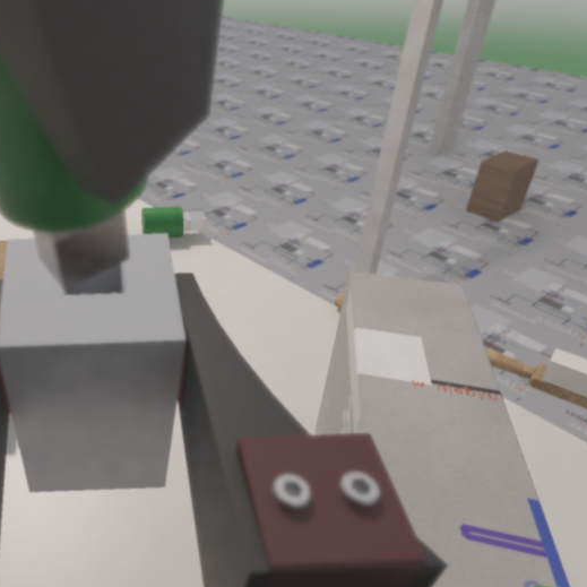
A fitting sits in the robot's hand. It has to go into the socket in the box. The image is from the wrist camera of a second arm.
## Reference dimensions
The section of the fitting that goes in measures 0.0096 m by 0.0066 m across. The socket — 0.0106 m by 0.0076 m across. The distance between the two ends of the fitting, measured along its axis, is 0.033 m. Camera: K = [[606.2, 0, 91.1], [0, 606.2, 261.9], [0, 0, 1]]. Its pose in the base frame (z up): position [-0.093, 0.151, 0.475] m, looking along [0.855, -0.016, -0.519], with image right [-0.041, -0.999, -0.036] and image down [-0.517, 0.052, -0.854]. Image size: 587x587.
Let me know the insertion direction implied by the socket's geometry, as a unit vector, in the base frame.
[0.24, 0.00, -0.97]
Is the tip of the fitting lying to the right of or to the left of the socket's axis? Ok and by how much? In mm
left, 1 mm
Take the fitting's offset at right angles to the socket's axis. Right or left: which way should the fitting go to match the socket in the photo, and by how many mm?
Right, 1 mm
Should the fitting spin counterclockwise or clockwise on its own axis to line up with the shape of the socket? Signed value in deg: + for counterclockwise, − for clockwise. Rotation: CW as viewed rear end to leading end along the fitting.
-28.4
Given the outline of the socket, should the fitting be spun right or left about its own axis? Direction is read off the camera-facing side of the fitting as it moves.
left
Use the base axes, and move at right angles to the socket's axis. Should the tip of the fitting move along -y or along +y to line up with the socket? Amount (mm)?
-y, 2 mm
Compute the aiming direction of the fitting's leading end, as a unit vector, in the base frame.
[0.22, -0.09, -0.97]
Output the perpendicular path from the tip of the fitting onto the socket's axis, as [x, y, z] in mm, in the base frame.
[20.8, -1.6, 5.2]
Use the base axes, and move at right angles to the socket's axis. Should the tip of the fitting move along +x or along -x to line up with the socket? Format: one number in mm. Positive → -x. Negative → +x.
-21
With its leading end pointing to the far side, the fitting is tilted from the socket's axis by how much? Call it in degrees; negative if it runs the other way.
-1.0
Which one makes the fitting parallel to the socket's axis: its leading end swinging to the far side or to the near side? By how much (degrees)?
far side, 1.0 degrees
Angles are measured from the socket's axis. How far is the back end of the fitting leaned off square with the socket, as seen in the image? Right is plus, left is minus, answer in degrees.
-5.0°
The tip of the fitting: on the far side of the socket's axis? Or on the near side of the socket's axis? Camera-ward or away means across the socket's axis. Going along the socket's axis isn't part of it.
near side
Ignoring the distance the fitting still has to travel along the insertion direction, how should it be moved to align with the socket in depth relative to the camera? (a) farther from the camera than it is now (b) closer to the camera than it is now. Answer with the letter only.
a
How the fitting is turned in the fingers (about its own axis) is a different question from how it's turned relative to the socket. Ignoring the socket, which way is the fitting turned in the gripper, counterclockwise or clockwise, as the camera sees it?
It's turned clockwise in the gripper.
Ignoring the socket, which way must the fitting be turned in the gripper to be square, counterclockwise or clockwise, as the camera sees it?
It must be turned counterclockwise in the gripper.
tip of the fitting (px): (84, 260)
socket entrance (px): (93, 276)
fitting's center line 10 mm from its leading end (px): (74, 199)
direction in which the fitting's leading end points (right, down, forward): [0.11, 0.71, 0.70]
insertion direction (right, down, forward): [0.03, 0.70, 0.71]
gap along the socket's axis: 26 mm
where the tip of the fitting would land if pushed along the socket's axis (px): (90, 375)
